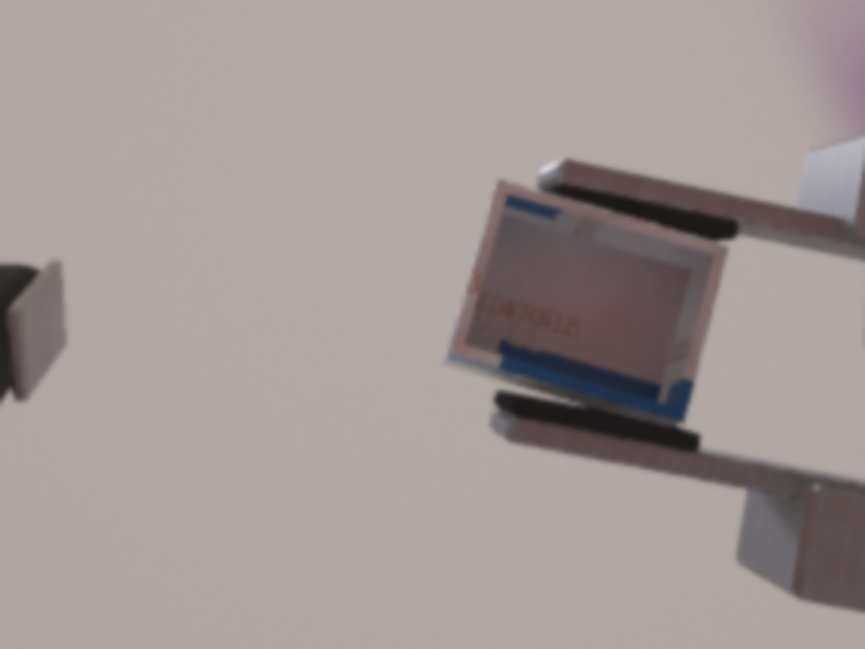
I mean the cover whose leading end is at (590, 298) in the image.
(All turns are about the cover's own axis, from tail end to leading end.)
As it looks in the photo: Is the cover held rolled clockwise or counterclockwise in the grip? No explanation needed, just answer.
Clockwise
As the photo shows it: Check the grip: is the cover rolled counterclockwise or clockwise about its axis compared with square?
Clockwise
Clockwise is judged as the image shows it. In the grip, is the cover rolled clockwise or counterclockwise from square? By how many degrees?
Clockwise, 5°
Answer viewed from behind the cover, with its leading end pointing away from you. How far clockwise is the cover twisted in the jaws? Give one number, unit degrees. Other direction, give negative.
-5
